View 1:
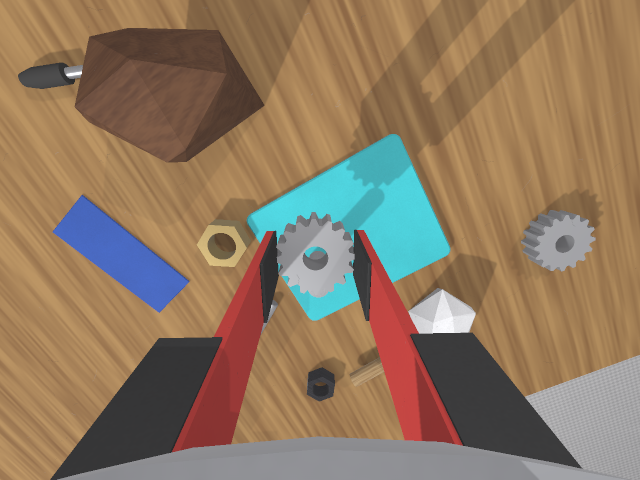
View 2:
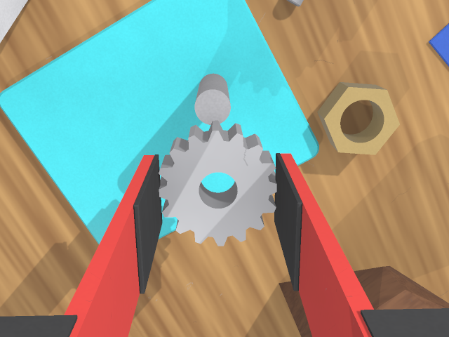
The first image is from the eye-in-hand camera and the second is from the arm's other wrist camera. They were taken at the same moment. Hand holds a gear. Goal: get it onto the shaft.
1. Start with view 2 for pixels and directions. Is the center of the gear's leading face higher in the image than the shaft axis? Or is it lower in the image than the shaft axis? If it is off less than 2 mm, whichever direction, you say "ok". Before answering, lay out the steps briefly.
Leading end at (218, 175), shaft at (212, 107)
Gap along the axis ≈ 1.6 mm
Pushed straight on, it lands at (217, 174)
Its miss has a component of 66.9 px toward the bottom of the picture
Scale that way ≈ 3.04 px/mm
Offset = 66.9 / 3.04 = 22.0 mm
So: Lower
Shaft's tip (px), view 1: (318, 287)
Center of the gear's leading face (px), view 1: (315, 248)
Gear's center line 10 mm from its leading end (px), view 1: (315, 255)
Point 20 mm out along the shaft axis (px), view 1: (319, 307)
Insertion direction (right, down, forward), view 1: [-0.02, -0.31, 0.95]
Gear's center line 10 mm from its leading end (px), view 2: (218, 186)
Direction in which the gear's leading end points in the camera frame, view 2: [-0.02, -0.31, 0.95]
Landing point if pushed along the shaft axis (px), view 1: (315, 247)

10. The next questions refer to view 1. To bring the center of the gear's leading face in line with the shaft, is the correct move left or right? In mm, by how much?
1.2 mm right

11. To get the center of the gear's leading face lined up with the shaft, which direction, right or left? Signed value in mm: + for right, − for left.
1.2
